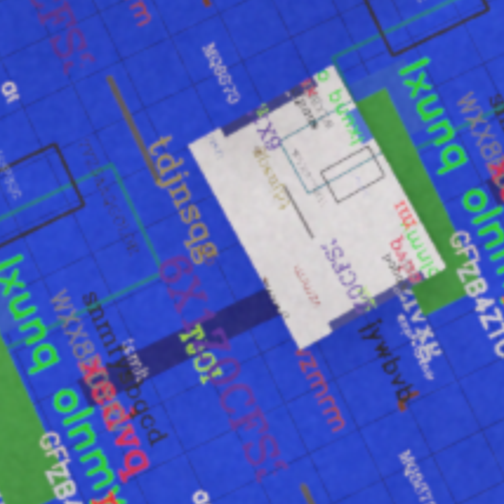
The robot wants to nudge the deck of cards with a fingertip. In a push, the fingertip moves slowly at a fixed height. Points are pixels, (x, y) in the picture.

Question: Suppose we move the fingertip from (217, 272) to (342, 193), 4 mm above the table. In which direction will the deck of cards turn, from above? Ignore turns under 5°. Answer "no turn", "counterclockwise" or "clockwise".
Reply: no turn
